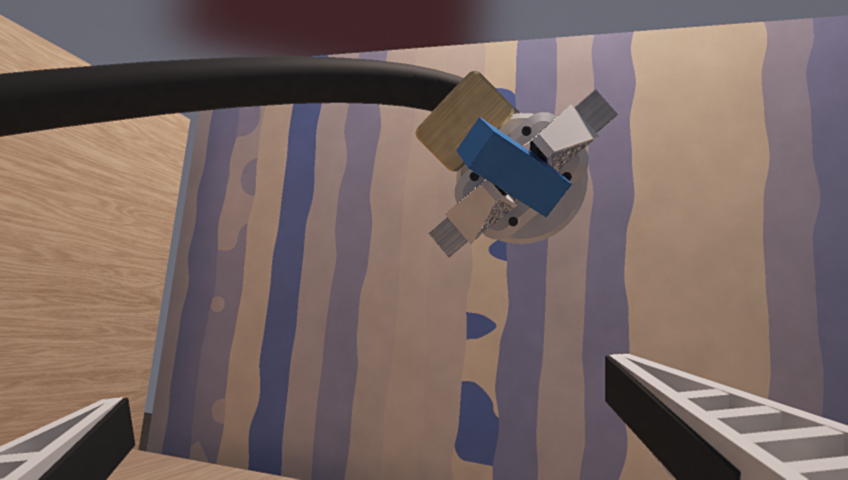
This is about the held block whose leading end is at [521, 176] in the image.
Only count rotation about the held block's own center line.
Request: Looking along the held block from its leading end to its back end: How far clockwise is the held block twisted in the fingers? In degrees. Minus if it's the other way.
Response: -15
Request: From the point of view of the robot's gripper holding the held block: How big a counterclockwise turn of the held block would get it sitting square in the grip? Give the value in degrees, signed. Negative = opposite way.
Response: 15
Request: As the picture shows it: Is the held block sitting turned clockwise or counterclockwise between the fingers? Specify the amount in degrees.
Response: 15 degrees counterclockwise
